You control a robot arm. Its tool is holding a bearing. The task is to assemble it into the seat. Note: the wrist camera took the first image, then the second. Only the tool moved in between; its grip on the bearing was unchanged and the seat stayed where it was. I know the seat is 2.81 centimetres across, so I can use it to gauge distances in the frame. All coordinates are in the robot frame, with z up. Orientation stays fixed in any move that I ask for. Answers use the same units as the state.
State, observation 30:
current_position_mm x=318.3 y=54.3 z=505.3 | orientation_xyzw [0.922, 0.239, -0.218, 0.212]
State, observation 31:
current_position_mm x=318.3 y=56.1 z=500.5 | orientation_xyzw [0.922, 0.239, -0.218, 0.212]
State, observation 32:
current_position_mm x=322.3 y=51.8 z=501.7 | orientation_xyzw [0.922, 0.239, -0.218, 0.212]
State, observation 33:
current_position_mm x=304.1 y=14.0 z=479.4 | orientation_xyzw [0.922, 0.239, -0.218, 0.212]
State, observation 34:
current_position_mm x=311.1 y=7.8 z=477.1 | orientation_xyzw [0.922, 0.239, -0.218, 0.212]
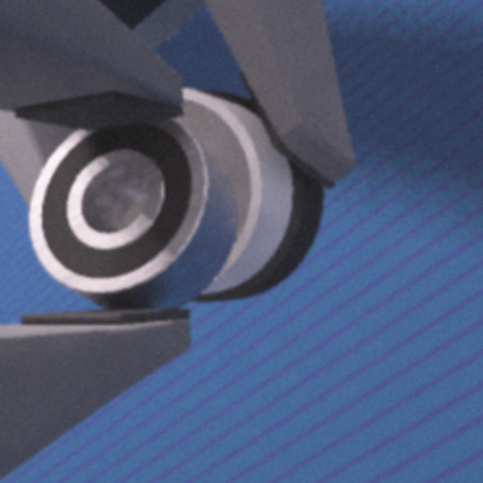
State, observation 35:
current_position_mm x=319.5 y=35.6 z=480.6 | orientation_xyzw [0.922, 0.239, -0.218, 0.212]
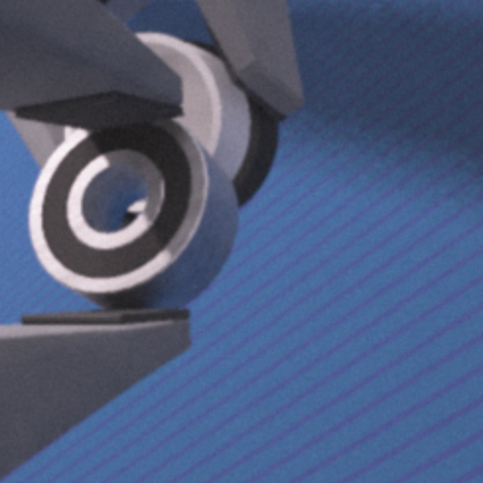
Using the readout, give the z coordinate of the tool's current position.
480.6 mm
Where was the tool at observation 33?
x=304.1 y=14.0 z=479.4
